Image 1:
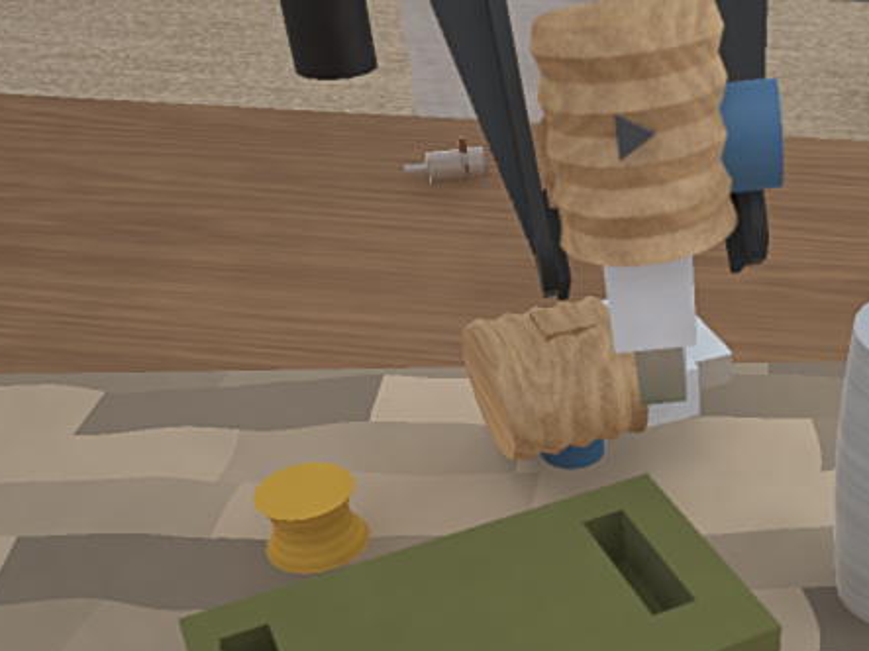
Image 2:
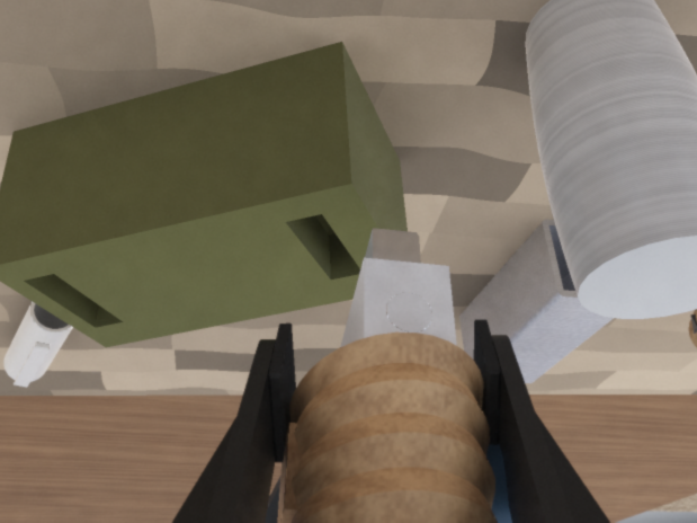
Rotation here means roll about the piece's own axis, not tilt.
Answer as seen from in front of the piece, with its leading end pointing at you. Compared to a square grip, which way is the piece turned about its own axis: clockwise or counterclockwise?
counterclockwise
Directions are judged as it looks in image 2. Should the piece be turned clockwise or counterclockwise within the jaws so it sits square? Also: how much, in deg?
11° counterclockwise
